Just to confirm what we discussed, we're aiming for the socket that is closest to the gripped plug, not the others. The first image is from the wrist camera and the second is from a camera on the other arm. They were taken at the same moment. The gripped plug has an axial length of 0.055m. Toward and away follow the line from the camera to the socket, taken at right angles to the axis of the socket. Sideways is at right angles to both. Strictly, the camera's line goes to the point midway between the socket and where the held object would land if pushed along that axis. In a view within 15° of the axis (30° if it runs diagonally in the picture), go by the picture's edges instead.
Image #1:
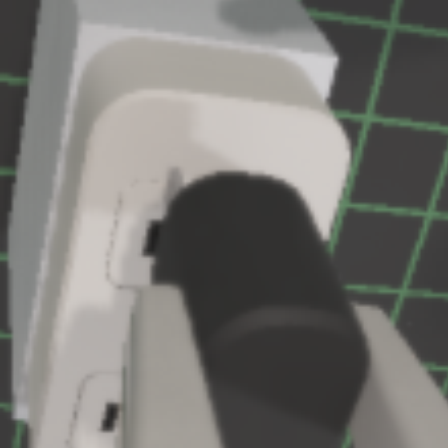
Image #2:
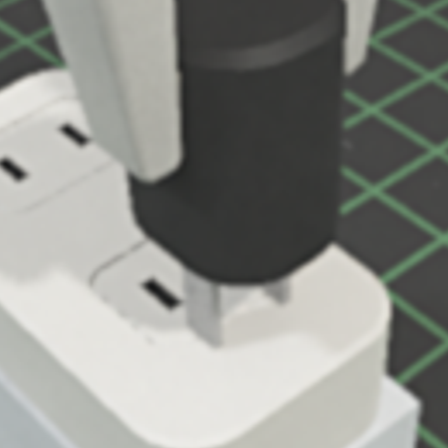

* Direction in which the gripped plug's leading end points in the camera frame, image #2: [0.01, 0.56, 0.83]
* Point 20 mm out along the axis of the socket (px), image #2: (186, 170)
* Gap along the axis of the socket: 0 mm
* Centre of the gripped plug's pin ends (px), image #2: (239, 315)
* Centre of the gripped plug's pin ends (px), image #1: (208, 186)
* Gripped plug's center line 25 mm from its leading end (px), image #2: (233, 183)
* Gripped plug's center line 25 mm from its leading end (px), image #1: (236, 272)
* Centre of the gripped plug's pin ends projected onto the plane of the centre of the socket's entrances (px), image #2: (239, 315)
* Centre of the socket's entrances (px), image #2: (194, 273)
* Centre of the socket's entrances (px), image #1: (189, 242)
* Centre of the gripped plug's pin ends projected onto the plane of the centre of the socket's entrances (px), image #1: (208, 186)
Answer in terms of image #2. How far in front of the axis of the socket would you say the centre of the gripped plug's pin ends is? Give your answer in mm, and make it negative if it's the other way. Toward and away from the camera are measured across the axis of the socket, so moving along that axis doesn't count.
9
